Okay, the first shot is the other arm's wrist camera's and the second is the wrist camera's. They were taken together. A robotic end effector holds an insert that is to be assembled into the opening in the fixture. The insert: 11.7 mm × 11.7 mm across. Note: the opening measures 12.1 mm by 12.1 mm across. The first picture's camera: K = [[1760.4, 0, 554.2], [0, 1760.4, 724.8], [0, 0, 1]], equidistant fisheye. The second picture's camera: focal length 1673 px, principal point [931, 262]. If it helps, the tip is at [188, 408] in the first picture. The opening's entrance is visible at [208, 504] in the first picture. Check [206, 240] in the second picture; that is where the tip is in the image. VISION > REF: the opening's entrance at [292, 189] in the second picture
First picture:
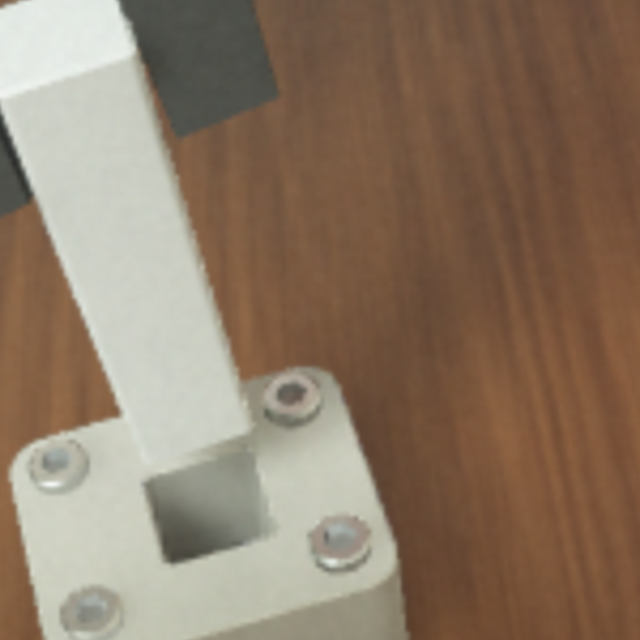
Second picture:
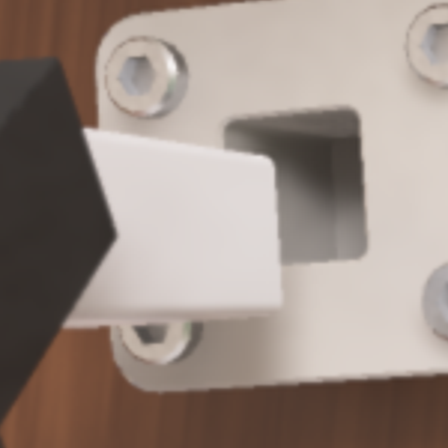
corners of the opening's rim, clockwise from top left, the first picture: [142, 477], [250, 446], [277, 533], [165, 565]
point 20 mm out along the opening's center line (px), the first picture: [178, 384]
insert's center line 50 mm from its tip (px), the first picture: [58, 38]
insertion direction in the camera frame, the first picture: [-0.01, 0.48, 0.88]
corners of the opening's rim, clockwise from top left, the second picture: [219, 120], [356, 107], [365, 258], [228, 269]
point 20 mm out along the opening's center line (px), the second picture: [127, 172]
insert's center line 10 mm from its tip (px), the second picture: [125, 236]
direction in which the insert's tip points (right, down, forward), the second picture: [0.12, 0.02, 0.99]
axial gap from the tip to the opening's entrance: 1.09 cm
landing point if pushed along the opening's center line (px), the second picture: [289, 244]
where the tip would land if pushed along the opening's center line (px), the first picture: [204, 472]
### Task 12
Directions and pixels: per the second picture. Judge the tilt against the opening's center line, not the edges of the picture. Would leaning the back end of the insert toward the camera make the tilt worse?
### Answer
Yes
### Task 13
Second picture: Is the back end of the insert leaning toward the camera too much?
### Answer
Yes
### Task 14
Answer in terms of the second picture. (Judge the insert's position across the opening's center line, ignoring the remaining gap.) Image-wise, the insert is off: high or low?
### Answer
Low
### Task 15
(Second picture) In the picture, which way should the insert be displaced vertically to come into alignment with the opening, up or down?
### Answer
Up
